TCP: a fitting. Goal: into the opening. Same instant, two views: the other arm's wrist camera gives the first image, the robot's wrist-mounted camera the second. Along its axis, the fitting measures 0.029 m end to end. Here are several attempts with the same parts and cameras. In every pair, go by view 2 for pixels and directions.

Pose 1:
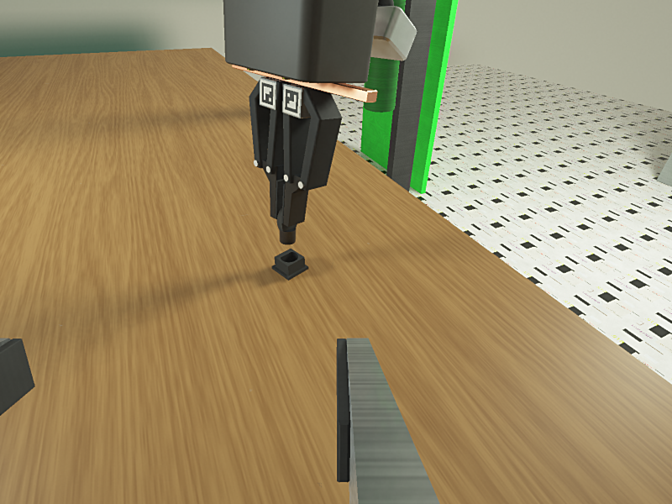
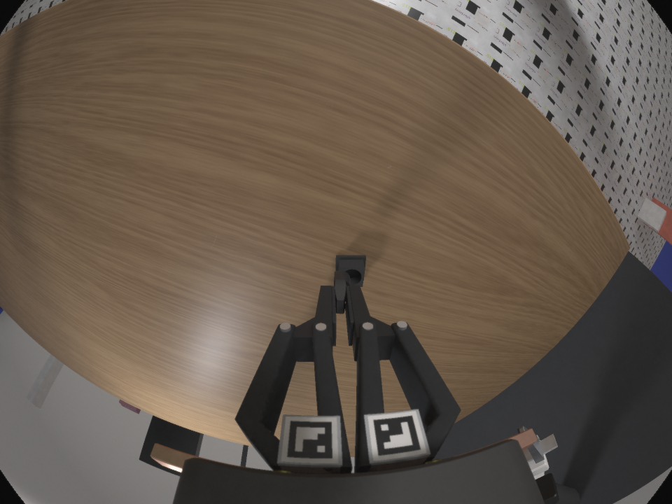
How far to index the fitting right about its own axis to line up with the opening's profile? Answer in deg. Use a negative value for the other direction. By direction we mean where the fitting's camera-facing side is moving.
0
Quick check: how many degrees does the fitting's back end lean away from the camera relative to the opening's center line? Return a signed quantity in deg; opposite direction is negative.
-6

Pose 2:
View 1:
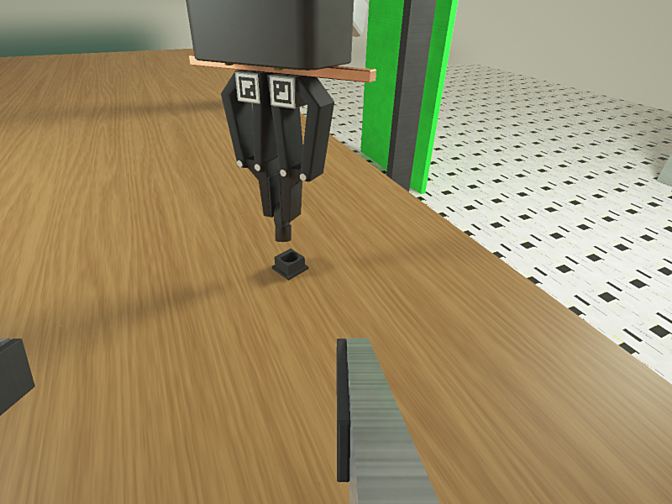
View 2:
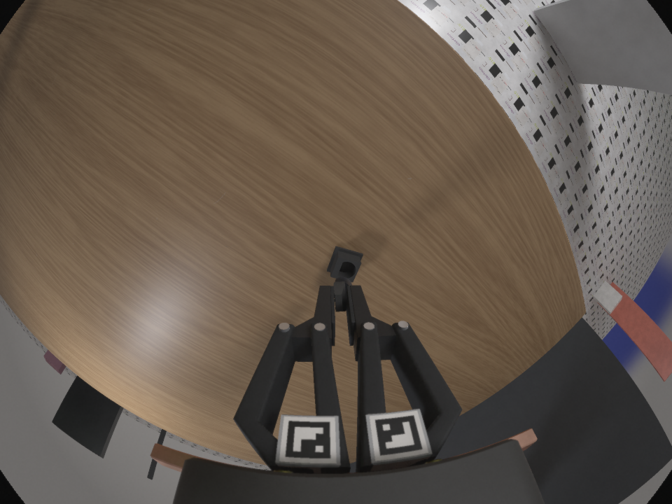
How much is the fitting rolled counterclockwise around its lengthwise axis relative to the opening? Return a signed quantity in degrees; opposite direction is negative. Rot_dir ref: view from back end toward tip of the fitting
+24
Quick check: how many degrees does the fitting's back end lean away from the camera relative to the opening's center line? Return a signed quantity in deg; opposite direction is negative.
-19
